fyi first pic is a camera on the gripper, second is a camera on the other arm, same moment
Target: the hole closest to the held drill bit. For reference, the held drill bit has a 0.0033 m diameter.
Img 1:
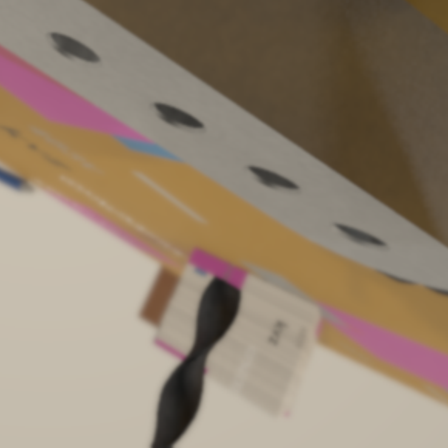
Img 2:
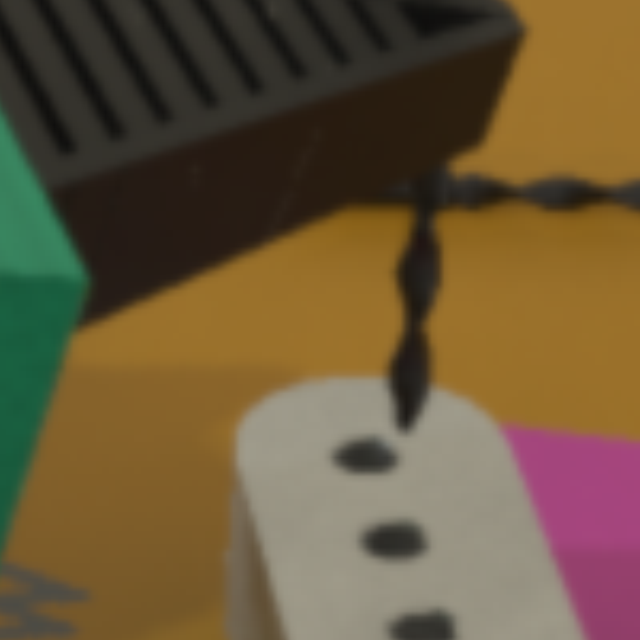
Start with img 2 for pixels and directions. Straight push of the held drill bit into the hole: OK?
Yes. It's lined up and straight, so guide it straight in.
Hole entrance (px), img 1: (271, 180)
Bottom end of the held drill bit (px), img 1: (228, 283)
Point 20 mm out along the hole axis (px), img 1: (181, 395)
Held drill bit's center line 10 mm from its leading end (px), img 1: (181, 396)
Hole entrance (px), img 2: (393, 538)
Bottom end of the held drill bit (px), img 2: (404, 421)
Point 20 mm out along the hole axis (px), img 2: (414, 301)
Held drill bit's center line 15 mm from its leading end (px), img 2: (421, 235)
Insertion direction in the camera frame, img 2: [0.01, 0.78, 0.63]
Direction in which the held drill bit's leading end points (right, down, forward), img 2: [0.00, 0.78, 0.62]
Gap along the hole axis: 10 mm
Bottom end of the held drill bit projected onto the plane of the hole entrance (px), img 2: (394, 538)
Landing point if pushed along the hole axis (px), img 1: (271, 180)
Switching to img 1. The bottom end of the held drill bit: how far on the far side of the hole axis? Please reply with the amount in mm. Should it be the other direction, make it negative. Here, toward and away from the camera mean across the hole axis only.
0
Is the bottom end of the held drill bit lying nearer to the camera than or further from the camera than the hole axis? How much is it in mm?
0 mm
